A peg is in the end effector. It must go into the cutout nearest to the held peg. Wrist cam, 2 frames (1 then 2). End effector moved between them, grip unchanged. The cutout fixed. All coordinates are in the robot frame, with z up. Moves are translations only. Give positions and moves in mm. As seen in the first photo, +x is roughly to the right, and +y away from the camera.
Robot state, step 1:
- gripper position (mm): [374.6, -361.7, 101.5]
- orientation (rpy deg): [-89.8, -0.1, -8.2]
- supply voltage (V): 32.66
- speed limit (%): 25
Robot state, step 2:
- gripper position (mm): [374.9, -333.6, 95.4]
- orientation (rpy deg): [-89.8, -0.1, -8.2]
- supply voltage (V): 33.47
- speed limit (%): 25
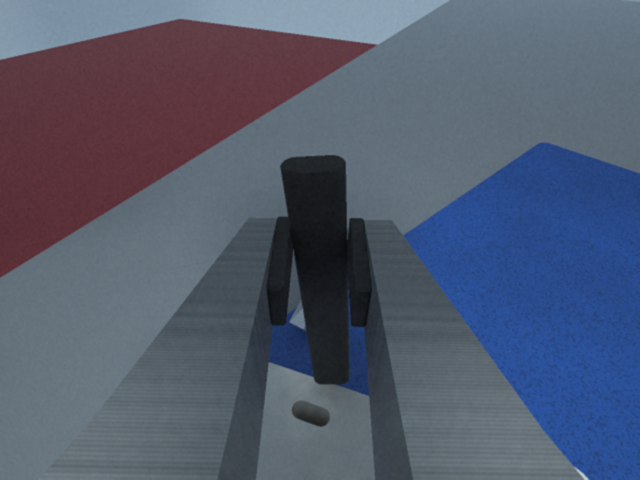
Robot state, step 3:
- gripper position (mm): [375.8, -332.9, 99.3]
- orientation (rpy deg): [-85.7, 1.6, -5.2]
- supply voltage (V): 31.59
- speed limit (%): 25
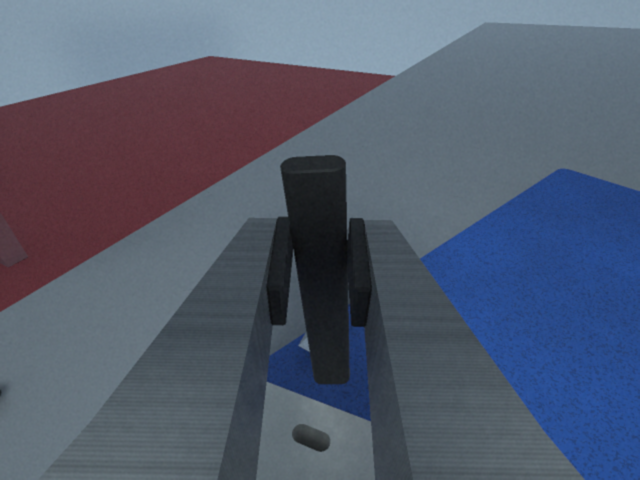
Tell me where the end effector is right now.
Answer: [375.8, -332.9, 99.3]

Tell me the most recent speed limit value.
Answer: 25%

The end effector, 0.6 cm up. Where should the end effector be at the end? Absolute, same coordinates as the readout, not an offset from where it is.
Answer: [375.8, -332.9, 105.3]

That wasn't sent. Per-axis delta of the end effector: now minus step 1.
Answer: [1.2, 28.8, -2.2]
